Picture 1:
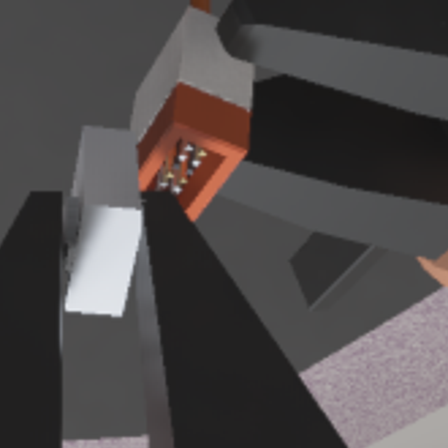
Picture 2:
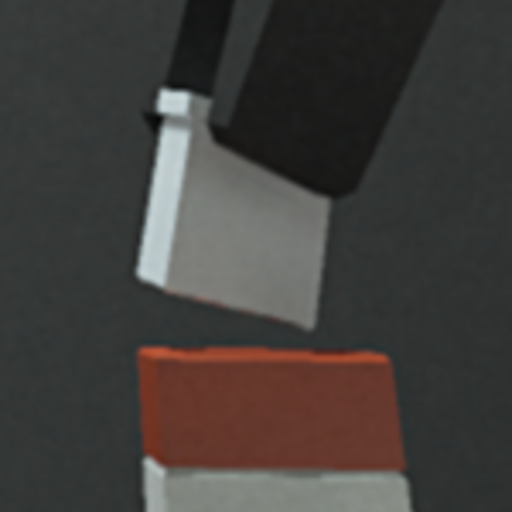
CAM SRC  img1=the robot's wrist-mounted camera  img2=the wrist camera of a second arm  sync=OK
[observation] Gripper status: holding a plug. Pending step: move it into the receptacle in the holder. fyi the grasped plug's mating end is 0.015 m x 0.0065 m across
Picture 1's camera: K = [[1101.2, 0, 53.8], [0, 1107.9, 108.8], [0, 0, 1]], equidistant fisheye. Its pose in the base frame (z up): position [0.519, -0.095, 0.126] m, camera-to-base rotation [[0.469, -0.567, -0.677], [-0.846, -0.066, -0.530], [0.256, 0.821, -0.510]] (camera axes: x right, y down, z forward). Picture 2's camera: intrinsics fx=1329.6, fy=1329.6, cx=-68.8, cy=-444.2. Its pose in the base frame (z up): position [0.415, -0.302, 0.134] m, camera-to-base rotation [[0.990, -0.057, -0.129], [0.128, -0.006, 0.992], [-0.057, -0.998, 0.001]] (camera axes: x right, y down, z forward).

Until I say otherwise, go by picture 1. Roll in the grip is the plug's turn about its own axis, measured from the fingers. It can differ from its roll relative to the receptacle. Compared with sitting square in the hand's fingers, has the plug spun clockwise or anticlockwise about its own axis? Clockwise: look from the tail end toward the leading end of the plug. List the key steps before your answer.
Across its leading end, its midline runs from (75, 172) to (124, 177)
Square in the fingers, that would run from (74, 175) to (125, 174)
So it's rolled about 8° clockwise
Answer: clockwise
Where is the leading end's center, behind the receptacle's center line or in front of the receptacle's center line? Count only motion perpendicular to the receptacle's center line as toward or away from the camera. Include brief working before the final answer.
Picture 1: leading end at (100, 174), receptacle at (178, 182)
Picture 2: leading end at (223, 304), receptacle at (258, 351)
Let g be the gap along the axis, d the offset away from picture 1's camera, and s the offset to the right in picture 1
s ≈ -10.3 mm
In picture 1 it looks 0.5 mm out along the axis: 0.74 g + 0.67 d + 0.03 s = 0.5
In picture 2 it looks 3.7 mm out along the axis: 1.0 g - 0.02 d - 0.03 s = 3.7
Solving: g = 3.3 mm, d = -2.5 mm
Answer: in front
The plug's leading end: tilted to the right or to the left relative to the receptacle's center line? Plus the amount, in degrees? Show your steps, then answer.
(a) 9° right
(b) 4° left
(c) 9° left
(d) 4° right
Leading end at (100, 174)
10 mm back along its center line: (102, 224)
If it were straight, that would be at (87, 234)
The difference has a component of 12.8 px to the right
At about 8.18 px/mm, that's 12.8 / 8.18 = 1.6 mm
Its tail end leans asin(1.6 / 10) = 9° that way, so its leading end points to the left
Answer: c
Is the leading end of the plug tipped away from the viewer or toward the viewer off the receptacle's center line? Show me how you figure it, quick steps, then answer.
Leading end at (100, 174)
10 mm back along its center line: (102, 224)
If it were straight, that would be at (87, 234)
The difference has a component of 10.3 px toward the viewer
At about 5.18 px/mm, that's 10.3 / 5.18 = 2.0 mm
Its tail end leans asin(2.0 / 10) = 12° that way, so its leading end points away from the viewer
Answer: away
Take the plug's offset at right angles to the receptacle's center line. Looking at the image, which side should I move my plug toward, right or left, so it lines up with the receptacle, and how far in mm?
Right, 10.3 mm
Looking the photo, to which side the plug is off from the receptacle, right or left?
Left
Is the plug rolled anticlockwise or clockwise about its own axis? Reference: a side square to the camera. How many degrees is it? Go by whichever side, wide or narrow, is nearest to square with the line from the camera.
clockwise, 11°
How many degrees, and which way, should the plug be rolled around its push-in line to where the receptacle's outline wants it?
14° clockwise.
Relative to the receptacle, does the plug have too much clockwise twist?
No.
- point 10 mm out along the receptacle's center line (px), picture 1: (170, 240)
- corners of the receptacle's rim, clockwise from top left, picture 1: (179, 137), (227, 156), (177, 223), (133, 206)
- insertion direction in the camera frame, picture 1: [0.18, -0.69, 0.70]
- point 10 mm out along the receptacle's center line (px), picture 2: (246, 220)
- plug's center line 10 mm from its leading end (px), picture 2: (240, 189)
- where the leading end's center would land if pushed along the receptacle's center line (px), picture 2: (227, 345)
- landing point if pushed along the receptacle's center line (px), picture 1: (103, 156)
